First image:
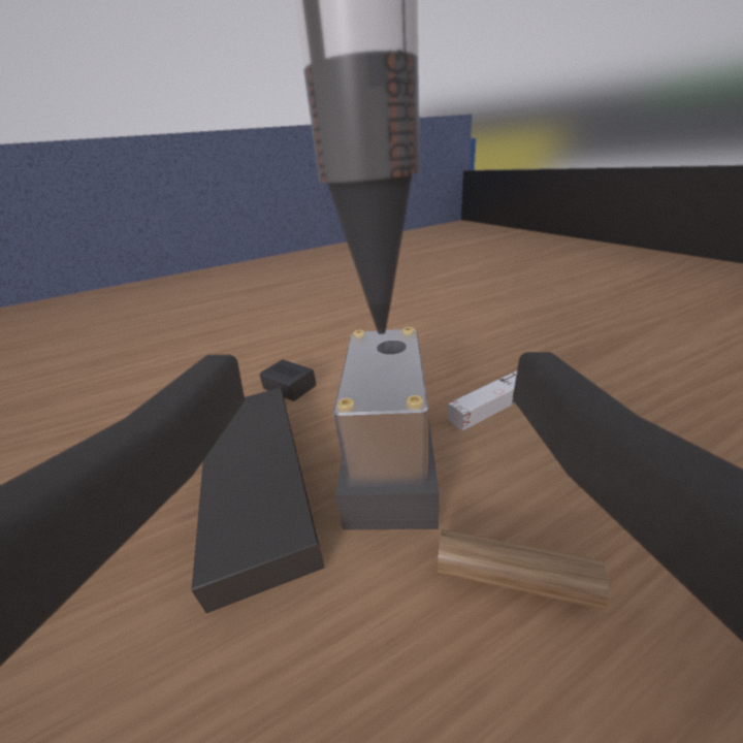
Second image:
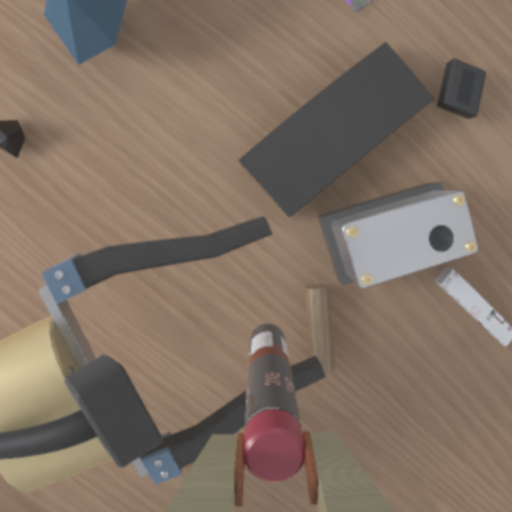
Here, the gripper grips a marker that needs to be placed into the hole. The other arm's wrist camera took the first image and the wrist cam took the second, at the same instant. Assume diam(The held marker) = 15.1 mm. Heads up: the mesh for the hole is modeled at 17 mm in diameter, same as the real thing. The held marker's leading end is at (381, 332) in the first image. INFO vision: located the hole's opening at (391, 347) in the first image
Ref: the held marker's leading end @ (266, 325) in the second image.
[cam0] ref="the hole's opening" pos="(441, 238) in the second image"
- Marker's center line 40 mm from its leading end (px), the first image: (359, 53)
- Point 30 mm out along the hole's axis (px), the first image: (388, 295)
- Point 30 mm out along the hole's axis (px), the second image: (460, 243)
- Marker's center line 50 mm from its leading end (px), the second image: (268, 358)
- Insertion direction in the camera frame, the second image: [0.04, -0.32, 0.95]
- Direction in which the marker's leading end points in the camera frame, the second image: [0.04, -0.32, 0.95]
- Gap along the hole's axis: 63 mm
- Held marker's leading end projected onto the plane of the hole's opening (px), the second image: (264, 298)
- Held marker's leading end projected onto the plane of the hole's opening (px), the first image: (397, 536)

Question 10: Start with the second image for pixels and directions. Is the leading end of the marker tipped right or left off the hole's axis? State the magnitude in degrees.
0°

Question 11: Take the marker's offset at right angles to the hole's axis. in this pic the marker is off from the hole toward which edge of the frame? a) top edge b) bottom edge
b

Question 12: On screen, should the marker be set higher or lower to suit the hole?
higher
